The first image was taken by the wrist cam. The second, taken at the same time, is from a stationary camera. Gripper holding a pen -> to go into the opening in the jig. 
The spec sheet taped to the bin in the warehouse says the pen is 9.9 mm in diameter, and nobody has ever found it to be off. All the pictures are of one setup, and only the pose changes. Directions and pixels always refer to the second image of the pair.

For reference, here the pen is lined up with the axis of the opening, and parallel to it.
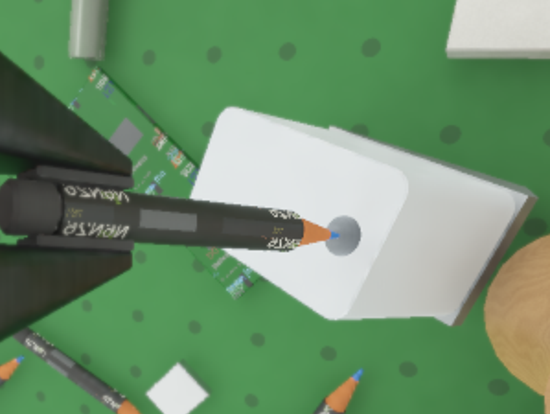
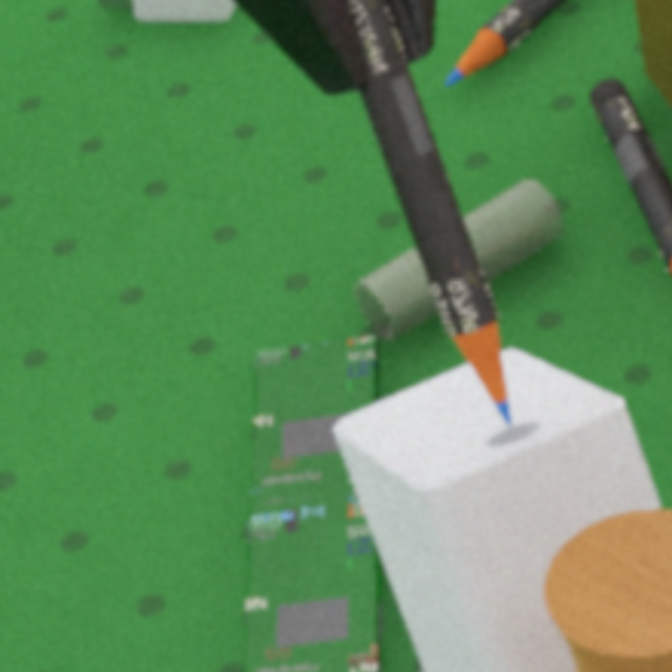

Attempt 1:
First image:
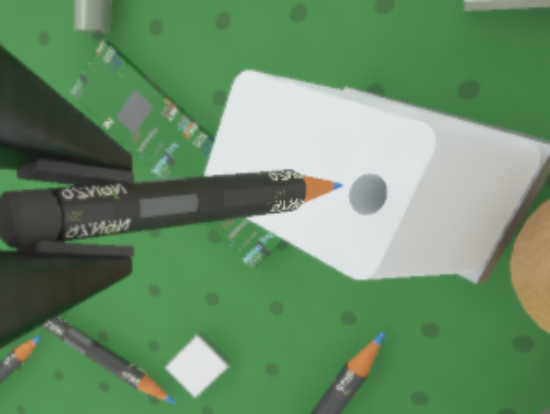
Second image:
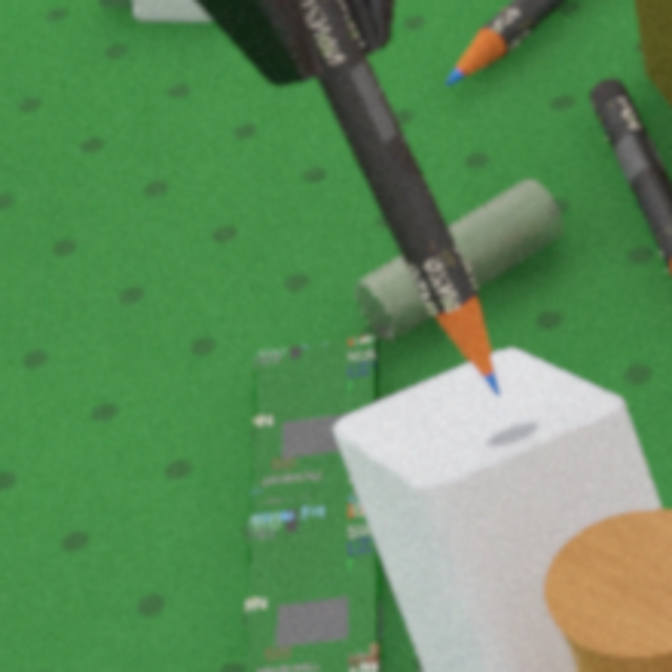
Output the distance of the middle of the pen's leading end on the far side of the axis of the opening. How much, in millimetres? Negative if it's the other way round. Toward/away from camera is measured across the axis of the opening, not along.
3.7
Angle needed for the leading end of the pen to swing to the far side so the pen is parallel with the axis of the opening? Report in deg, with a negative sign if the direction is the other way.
-4
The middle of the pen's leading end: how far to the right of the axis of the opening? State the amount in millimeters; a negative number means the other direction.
0.0
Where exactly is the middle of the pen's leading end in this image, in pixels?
[498, 395]
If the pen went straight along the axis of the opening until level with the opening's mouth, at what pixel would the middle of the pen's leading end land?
[511, 429]
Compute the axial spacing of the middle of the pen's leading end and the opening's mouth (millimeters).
6.6

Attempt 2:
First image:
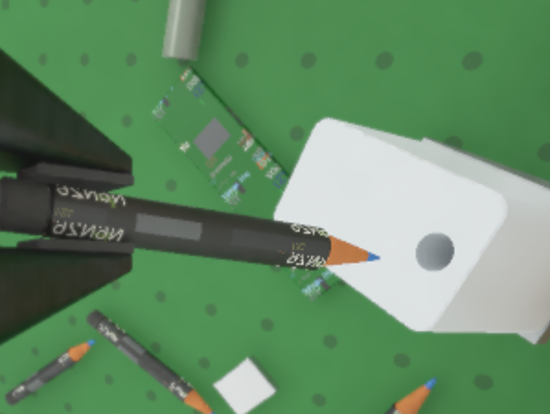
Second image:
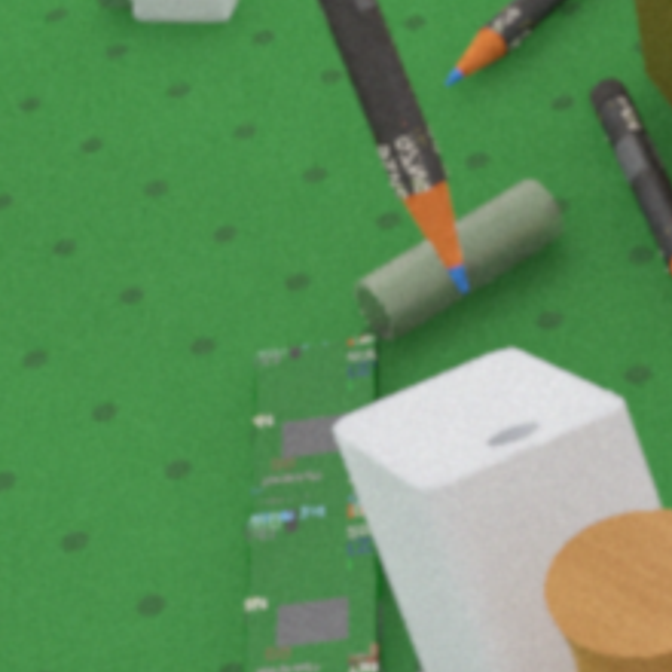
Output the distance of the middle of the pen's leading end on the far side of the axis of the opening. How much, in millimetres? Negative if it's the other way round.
-6.2
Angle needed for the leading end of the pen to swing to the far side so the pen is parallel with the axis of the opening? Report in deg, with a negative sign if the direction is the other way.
5
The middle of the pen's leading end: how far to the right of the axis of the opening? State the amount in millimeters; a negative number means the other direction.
0.7
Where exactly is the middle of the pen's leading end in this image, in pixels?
[465, 291]
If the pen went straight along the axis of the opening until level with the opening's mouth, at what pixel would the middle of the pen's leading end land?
[519, 441]
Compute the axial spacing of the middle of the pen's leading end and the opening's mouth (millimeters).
29.2

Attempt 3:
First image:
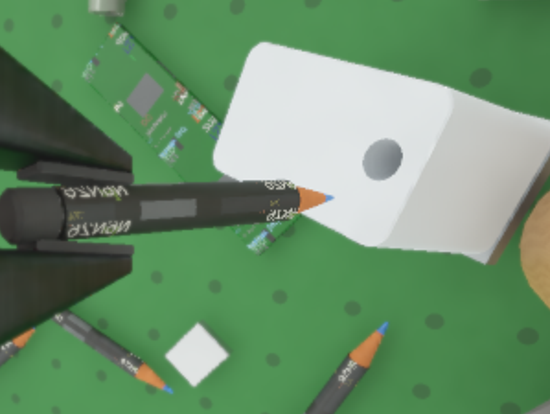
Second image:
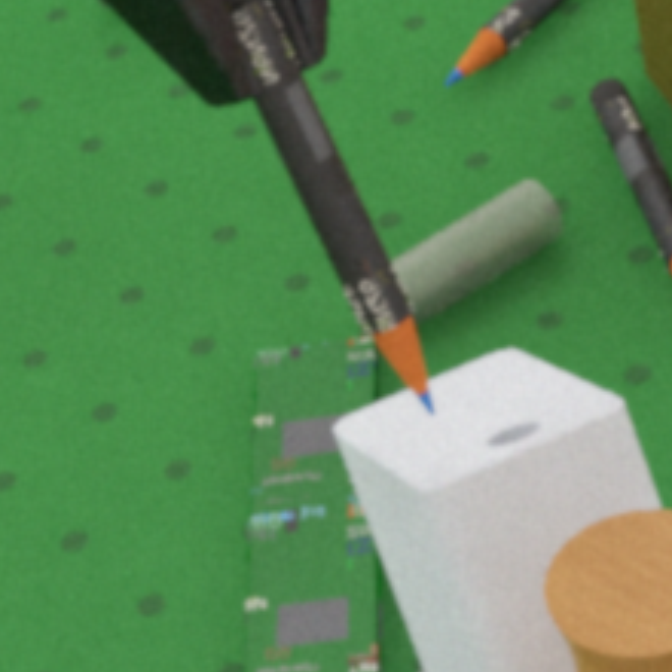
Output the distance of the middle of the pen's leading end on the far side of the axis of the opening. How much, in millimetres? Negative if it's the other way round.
0.0
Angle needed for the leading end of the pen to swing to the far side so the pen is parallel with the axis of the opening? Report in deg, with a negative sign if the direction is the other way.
-6
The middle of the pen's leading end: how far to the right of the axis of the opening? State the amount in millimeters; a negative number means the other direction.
-12.3
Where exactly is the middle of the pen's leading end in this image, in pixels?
[433, 414]
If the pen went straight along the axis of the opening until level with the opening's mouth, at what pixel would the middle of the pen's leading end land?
[449, 457]
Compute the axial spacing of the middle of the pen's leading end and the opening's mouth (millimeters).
8.5

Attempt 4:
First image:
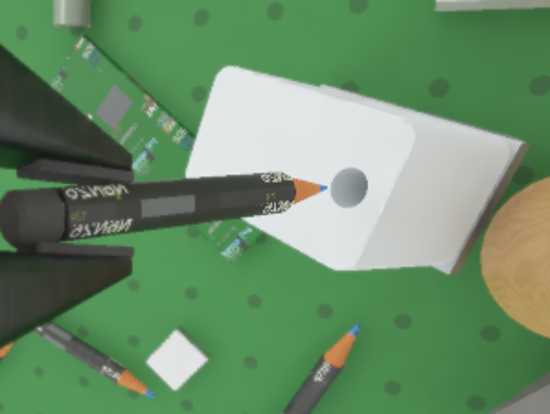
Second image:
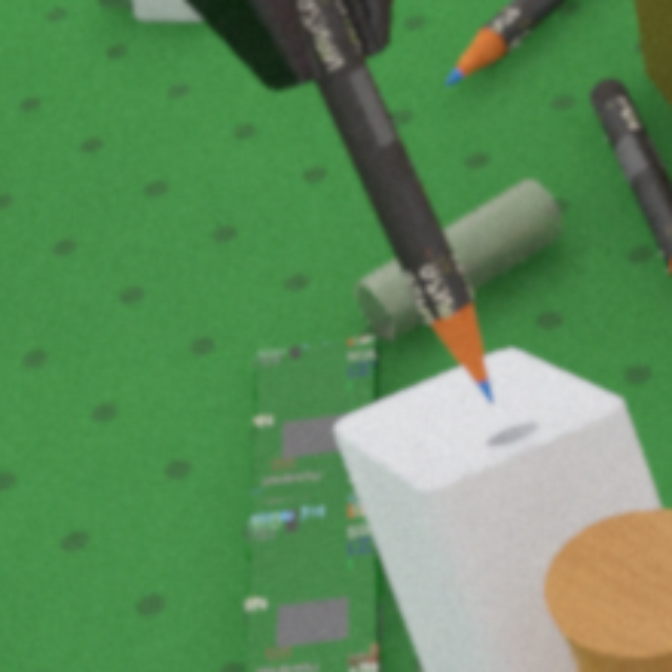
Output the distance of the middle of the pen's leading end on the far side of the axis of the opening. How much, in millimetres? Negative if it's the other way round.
1.9
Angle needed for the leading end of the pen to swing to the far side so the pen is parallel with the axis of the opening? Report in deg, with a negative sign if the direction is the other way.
-4
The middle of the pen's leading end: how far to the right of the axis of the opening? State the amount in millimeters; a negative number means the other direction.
-1.6
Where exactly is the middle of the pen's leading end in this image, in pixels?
[492, 403]
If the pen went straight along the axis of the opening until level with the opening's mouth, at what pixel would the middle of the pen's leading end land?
[503, 434]
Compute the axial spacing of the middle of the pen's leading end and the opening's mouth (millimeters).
6.2
